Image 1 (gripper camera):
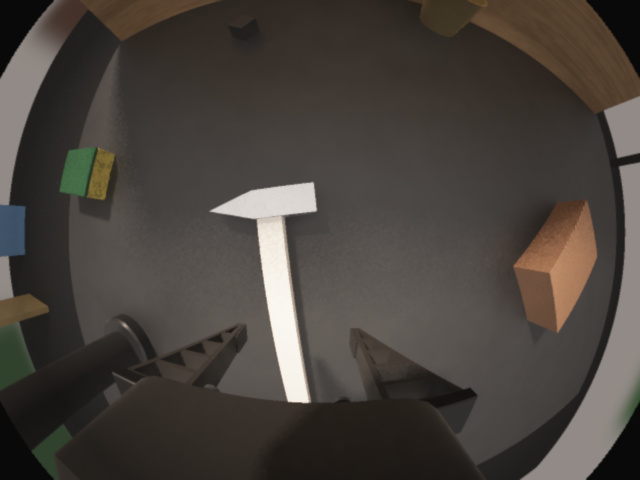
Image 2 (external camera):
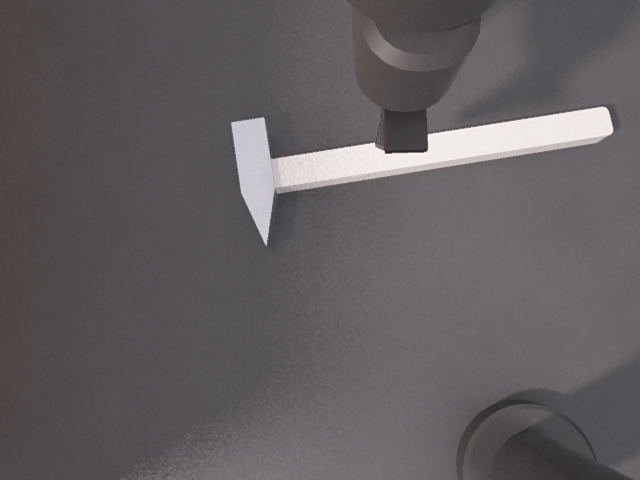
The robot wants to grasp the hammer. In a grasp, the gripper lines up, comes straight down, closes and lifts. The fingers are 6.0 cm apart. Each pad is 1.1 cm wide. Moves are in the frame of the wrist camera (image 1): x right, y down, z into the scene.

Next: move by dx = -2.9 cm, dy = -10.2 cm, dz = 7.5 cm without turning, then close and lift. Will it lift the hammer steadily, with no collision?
No

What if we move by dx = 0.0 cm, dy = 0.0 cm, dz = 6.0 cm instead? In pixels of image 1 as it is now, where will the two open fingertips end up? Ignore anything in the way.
(268, 304) and (340, 306)

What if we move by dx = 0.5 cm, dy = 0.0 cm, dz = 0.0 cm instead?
(254, 332) and (357, 335)

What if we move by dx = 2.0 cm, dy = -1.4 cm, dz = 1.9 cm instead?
(284, 302) and (376, 303)

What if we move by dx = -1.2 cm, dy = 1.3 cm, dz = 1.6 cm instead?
(239, 339) and (327, 344)

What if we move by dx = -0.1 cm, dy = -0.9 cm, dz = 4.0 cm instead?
(260, 300) and (341, 303)

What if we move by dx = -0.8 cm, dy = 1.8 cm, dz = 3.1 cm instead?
(251, 337) and (332, 341)

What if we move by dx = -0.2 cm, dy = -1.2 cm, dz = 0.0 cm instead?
(241, 312) and (345, 316)
